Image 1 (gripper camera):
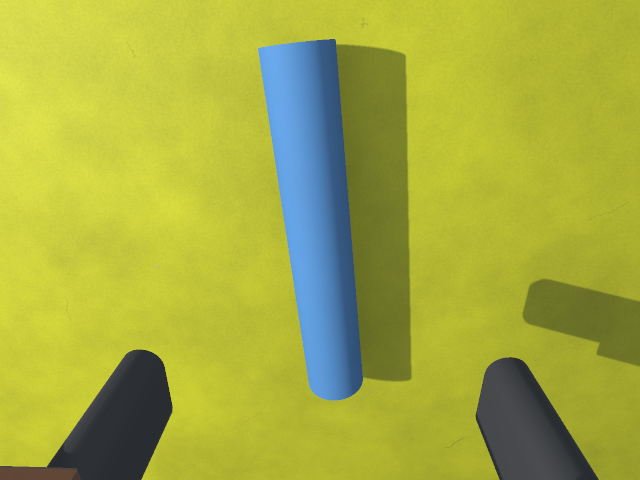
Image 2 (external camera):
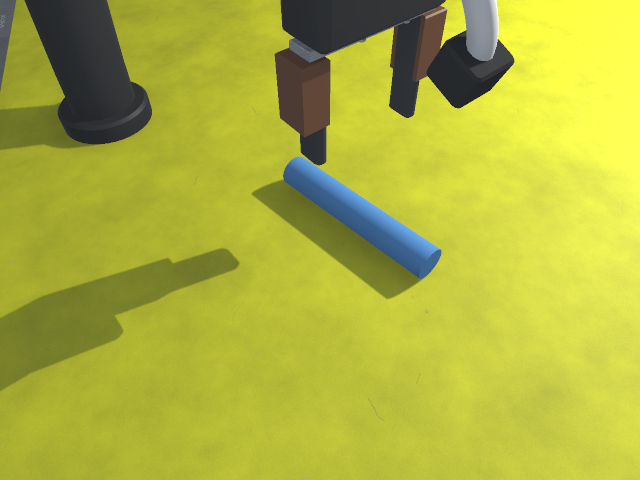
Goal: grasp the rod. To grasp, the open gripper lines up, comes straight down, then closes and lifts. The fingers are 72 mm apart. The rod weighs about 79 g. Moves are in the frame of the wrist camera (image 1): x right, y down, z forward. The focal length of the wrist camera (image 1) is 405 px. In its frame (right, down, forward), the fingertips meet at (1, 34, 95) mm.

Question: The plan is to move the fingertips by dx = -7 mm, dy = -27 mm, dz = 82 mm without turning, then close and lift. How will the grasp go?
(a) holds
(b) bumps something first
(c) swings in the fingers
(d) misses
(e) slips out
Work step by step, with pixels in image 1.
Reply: Open fingertips: (223, 255) and (387, 258)
Their height above the table: 12 mm
Way in: clear.
The fingers overlap it by 15 mm from their tips.
Width at the pads: 27 mm
Once gripped, the pads press on it head-on.
Weight: about 79 g
Center of mass: (319, 241), 9 mm horizontally from the middle of where it's gripped
The pads can hold that.
Answer: a
